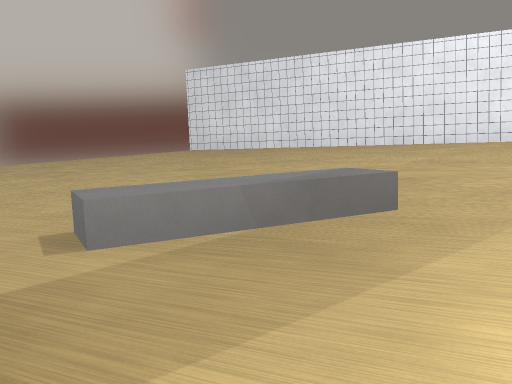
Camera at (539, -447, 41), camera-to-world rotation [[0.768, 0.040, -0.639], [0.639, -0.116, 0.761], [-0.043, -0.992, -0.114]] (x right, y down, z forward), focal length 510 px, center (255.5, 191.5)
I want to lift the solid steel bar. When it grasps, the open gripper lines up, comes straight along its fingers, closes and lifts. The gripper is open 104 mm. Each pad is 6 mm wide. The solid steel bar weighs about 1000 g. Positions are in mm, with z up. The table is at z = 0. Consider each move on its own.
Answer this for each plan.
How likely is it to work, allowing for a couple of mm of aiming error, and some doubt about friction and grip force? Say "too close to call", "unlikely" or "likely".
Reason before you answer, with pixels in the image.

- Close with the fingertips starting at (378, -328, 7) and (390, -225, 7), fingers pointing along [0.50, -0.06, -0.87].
Open fingertips: (138, 226) and (312, 195)
Their height above the table: 7 mm
Way in: a finger hits the solid steel bar at (121, 195).
Answer: unlikely

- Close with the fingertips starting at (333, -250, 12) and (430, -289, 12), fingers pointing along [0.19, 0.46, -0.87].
Open fingertips: (201, 188) and (305, 208)
Their height above the table: 12 mm
Way in: clear.
The fingers overlap it by 10 mm from their tips.
Width at the pads: 43 mm
Once gripped, the pads press on it head-on.
Weight: about 1000 g
Center of mass: (243, 200)
The pads can hold that.
Answer: likely
